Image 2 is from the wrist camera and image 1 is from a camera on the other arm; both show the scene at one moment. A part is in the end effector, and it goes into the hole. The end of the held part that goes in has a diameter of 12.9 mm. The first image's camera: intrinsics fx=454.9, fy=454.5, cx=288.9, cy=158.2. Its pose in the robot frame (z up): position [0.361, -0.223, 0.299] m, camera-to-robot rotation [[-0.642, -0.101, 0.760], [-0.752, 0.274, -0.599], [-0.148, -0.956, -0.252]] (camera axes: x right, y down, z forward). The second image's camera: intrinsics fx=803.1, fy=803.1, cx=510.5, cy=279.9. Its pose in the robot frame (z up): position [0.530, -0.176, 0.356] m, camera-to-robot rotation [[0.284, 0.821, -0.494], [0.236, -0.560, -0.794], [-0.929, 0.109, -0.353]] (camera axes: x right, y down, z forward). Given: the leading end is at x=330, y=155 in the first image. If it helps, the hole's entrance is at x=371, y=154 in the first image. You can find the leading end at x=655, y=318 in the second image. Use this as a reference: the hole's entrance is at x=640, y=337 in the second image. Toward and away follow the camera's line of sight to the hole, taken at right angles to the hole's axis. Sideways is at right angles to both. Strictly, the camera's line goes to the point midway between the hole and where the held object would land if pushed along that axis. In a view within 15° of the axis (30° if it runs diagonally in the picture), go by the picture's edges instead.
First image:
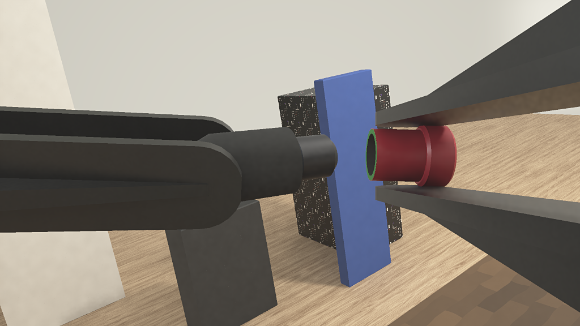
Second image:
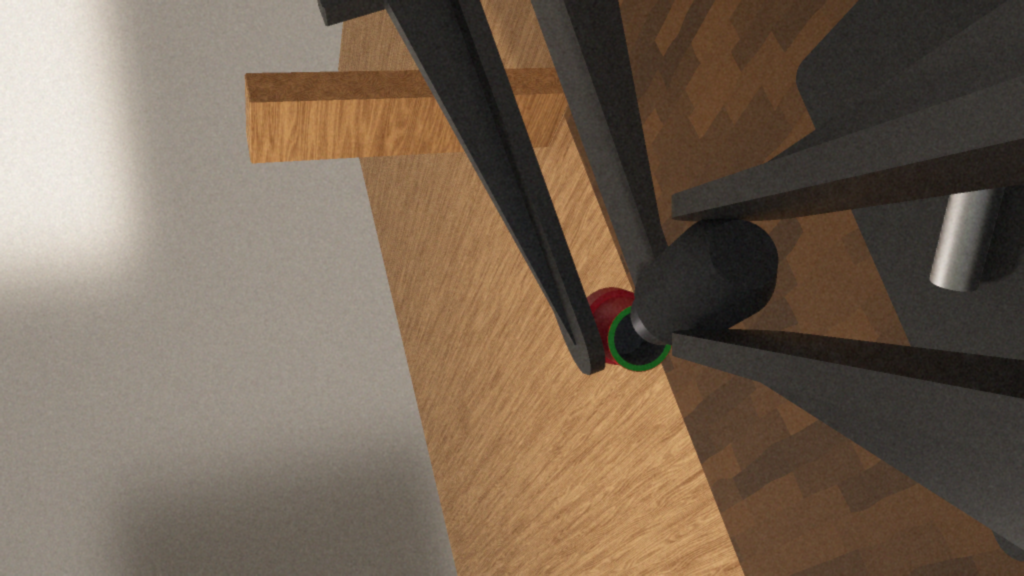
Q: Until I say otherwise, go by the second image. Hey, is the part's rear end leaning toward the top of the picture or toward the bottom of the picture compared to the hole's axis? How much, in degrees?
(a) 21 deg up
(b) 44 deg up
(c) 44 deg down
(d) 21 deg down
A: a
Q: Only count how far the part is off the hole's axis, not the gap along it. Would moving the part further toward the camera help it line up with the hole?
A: No
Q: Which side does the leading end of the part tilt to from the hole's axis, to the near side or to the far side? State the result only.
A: Far side
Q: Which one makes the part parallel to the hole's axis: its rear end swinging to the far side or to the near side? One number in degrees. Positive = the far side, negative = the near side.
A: 9
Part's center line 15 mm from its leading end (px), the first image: x=284, y=160
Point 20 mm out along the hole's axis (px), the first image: x=308, y=153
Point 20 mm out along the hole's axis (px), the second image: x=673, y=353
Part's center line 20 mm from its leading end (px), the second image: x=690, y=292
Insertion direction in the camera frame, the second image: [-0.19, -0.10, 0.98]
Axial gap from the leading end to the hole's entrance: 14 mm
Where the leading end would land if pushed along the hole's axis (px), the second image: x=634, y=310
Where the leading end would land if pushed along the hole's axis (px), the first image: x=375, y=156
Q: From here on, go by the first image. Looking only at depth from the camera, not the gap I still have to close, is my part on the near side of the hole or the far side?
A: It's on the near side.
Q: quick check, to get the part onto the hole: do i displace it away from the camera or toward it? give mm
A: away from the camera, 7 mm
